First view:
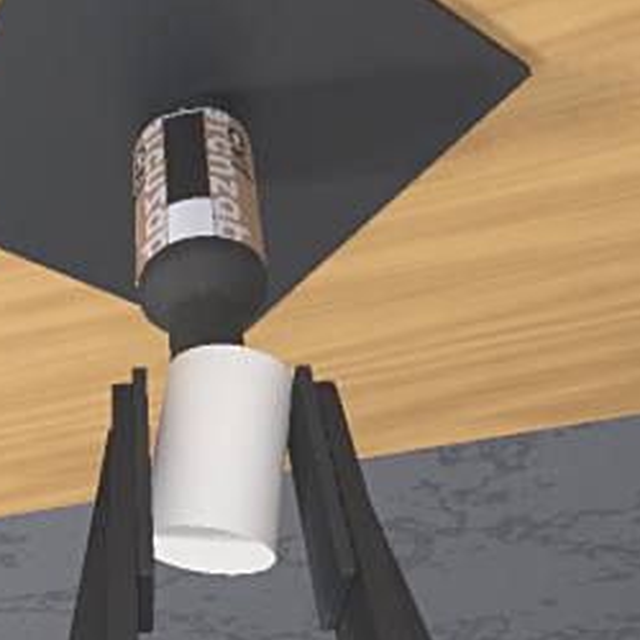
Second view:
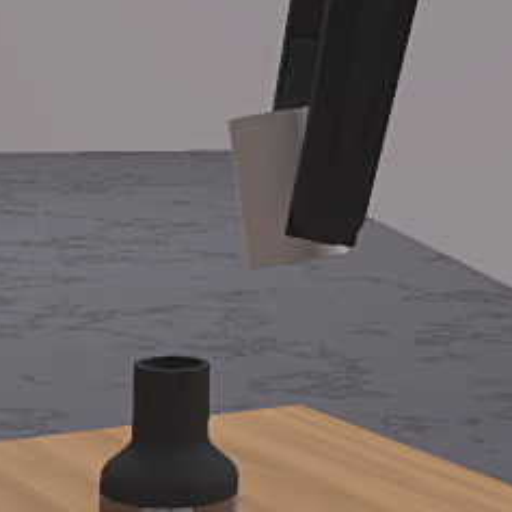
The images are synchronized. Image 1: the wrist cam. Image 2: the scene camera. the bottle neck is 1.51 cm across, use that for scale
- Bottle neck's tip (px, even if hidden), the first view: [209, 376]
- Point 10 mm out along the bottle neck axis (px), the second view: [173, 311]
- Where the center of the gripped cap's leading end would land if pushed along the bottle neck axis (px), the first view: [221, 288]
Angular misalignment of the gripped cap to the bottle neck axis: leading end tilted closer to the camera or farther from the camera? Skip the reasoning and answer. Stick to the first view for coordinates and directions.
Closer
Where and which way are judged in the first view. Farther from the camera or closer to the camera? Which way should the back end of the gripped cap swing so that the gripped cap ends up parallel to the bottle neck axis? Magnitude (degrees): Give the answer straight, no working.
6° closer
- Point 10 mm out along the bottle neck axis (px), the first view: [212, 418]
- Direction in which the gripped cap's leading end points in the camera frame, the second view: [0.15, 0.97, -0.18]
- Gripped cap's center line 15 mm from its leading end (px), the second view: [287, 187]
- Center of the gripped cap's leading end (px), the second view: [297, 261]
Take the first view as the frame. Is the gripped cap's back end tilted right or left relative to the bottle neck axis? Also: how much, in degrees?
11° left
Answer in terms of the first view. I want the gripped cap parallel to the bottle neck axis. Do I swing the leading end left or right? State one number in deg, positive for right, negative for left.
-11
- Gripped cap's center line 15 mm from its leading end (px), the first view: [218, 460]
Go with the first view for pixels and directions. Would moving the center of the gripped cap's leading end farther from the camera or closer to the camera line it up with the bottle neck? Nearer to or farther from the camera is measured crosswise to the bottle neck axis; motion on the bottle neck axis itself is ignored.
Farther
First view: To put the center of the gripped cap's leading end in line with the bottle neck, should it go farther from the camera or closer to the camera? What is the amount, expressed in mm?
24.9 mm farther
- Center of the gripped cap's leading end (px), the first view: [230, 377]
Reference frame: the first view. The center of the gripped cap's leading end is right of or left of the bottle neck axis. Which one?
Right
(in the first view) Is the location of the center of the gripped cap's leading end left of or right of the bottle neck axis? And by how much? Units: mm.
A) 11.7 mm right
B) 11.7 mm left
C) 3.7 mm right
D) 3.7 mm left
C
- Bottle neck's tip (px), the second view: [172, 362]
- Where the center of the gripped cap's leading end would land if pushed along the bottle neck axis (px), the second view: [295, 358]
